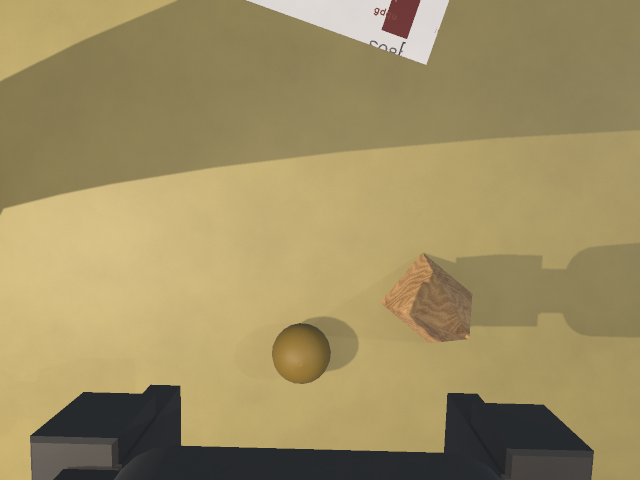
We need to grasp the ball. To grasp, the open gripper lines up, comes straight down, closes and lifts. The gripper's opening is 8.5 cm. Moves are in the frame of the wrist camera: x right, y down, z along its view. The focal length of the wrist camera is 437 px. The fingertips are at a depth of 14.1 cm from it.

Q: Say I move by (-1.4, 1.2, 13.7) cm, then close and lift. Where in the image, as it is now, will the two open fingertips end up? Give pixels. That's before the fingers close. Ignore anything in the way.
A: (227, 348) and (361, 351)

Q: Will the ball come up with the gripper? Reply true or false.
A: true
